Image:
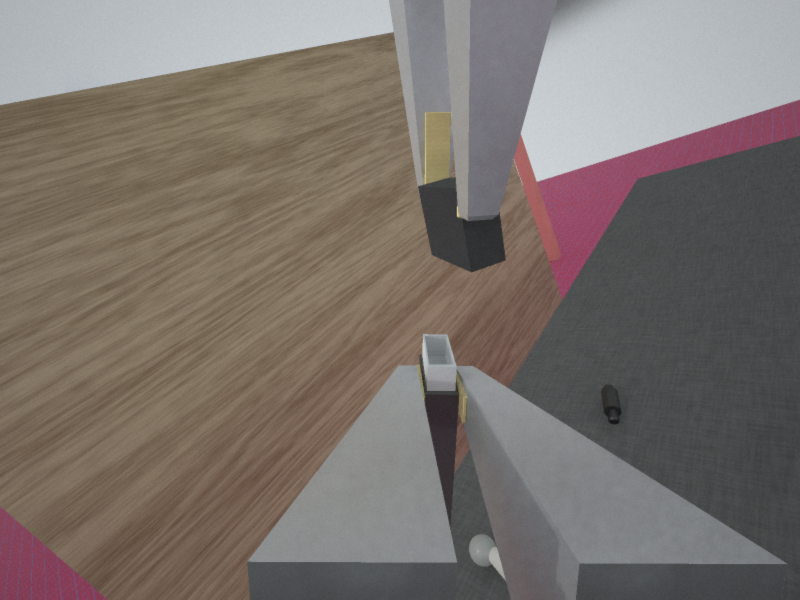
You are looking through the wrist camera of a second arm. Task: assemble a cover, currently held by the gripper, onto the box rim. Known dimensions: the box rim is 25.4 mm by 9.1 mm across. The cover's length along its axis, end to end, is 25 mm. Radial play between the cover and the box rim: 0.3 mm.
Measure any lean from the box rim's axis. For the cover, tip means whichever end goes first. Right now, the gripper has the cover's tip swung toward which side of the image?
Right
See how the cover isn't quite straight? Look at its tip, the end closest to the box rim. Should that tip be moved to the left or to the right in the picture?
Left
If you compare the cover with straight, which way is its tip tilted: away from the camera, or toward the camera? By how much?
Away from the camera, 6 degrees
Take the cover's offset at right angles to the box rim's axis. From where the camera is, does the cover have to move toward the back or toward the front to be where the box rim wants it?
front
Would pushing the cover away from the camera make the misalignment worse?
Yes
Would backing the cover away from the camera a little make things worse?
Yes
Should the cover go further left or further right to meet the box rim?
left
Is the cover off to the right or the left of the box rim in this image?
The right
